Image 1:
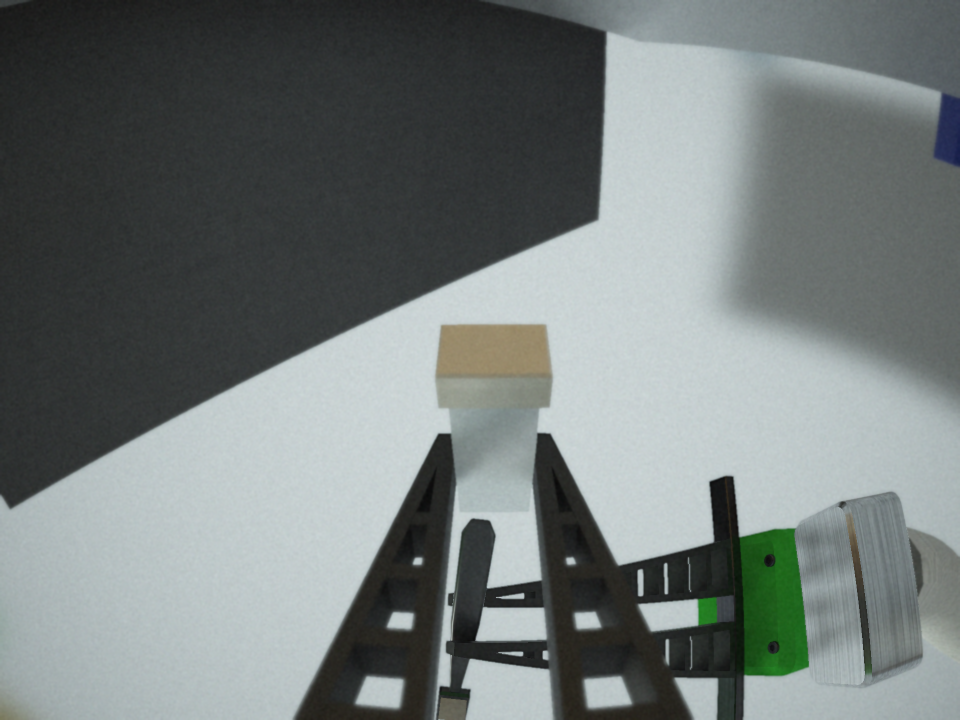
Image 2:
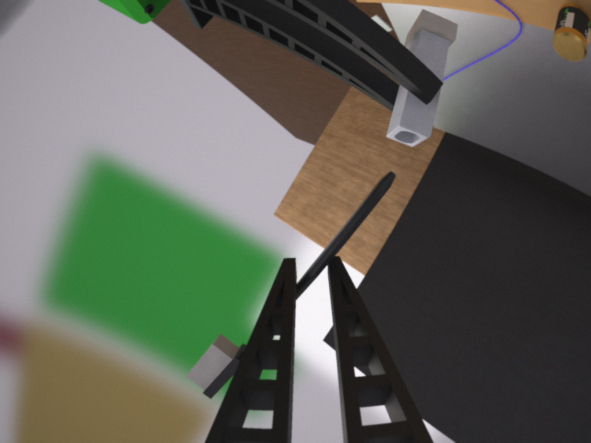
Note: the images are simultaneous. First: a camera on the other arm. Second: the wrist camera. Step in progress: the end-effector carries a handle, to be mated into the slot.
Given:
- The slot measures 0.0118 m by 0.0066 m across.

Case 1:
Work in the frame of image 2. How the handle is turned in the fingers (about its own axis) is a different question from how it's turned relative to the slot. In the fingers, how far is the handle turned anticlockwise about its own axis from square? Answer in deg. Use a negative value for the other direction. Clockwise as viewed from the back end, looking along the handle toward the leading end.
6
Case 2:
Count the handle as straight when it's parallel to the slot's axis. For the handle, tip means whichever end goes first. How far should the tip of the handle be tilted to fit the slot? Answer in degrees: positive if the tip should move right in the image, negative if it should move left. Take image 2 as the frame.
-21°
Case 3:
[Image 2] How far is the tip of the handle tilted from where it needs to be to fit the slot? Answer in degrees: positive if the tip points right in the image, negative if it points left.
+21°
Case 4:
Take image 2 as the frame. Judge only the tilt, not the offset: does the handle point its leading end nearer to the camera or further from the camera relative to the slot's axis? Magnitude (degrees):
2° nearer
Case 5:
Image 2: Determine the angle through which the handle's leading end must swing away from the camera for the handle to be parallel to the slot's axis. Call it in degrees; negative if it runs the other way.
2
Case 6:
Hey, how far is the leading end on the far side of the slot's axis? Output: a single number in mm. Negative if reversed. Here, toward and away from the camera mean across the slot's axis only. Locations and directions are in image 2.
3.1
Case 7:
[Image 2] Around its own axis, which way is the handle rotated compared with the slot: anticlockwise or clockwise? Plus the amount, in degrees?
3° anticlockwise
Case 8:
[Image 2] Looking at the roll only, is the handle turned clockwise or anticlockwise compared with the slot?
anticlockwise
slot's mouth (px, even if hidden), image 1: [494, 494]
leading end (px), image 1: [480, 521]
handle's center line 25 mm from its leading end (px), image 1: [470, 588]
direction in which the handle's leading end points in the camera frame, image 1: [0.11, -0.92, -0.39]
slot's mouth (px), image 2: [406, 137]
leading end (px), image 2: [392, 173]
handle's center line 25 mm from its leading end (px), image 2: [343, 235]
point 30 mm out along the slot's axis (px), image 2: [380, 229]
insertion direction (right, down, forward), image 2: [0.30, -0.95, -0.04]
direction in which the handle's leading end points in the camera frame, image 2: [0.61, -0.78, -0.16]
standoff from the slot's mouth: 11.9 mm
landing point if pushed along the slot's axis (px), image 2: [401, 139]
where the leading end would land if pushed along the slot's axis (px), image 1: [479, 496]
